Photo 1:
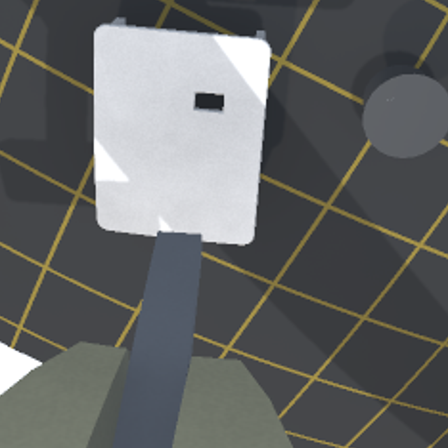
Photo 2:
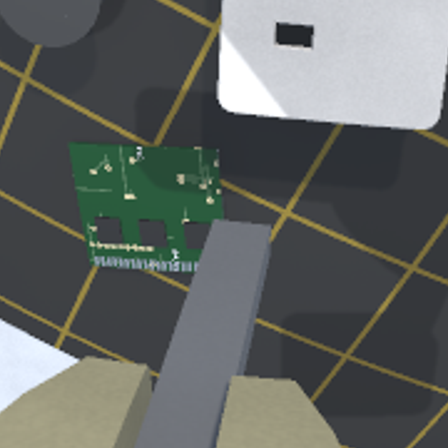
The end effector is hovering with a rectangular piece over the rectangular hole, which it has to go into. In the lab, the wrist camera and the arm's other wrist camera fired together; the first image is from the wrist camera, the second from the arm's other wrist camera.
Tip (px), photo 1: (180, 243)
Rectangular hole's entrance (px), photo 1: (209, 102)
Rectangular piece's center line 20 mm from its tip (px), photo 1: (169, 311)
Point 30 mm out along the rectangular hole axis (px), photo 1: (198, 143)
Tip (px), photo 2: (242, 237)
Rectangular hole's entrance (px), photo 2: (293, 36)
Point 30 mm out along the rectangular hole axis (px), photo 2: (282, 87)
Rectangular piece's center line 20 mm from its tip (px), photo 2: (218, 320)
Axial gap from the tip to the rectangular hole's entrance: 80.5 mm
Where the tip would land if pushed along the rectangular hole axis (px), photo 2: (286, 45)
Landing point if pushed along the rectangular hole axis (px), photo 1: (215, 95)

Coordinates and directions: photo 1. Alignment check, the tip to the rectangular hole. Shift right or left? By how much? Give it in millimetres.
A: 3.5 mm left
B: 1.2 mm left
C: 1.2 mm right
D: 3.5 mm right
B

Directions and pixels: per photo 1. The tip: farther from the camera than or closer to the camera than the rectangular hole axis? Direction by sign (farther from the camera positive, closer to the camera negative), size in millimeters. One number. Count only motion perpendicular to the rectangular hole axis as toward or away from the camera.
-2.7

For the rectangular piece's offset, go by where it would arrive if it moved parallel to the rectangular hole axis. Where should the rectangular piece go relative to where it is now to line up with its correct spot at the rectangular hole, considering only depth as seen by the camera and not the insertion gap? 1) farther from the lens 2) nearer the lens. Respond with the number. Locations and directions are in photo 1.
1

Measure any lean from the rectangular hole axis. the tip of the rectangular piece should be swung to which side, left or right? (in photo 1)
right

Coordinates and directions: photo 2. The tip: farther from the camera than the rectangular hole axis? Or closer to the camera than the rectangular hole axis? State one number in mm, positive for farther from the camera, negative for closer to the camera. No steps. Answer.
2.7
